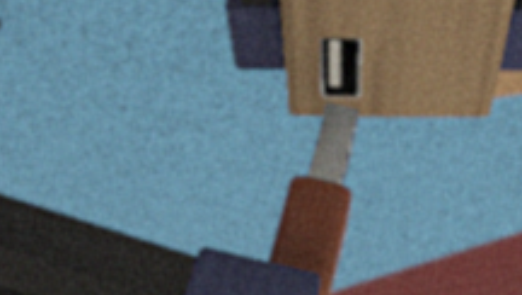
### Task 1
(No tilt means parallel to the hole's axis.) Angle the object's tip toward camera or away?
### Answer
away

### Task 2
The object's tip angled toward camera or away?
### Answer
toward

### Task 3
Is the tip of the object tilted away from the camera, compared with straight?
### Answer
No

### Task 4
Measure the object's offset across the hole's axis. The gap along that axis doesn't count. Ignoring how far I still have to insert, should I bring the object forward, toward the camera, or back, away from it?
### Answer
I should bring it forward.

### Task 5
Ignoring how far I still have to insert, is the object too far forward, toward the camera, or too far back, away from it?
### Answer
It's too far back.

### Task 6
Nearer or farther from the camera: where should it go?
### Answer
nearer

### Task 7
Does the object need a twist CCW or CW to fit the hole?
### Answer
It needs a 4° twist CCW.

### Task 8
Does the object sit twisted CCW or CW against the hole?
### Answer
It sits twisted 4° CW.

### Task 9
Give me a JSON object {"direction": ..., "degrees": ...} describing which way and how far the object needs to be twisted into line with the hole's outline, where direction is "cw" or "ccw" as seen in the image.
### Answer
{"direction": "ccw", "degrees": 4}

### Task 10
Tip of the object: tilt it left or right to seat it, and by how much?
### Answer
Left by 13°

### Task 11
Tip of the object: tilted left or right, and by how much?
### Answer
Right by 13°
